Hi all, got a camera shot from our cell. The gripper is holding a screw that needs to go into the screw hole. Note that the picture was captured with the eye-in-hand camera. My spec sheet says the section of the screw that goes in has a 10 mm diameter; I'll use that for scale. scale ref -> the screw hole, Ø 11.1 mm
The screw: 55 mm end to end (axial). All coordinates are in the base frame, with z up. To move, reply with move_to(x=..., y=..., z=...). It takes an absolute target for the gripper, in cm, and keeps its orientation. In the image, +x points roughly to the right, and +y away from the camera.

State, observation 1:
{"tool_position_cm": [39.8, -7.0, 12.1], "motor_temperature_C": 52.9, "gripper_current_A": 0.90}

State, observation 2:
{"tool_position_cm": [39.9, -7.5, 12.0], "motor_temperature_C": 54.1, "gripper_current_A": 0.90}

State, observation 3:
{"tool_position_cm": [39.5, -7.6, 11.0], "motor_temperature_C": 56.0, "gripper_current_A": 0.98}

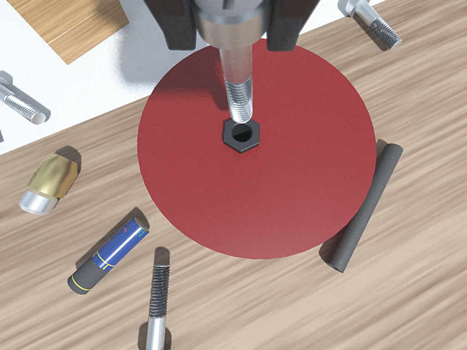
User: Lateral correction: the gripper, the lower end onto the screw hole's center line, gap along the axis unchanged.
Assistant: move_to(x=39.6, y=-7.3, z=11.0)
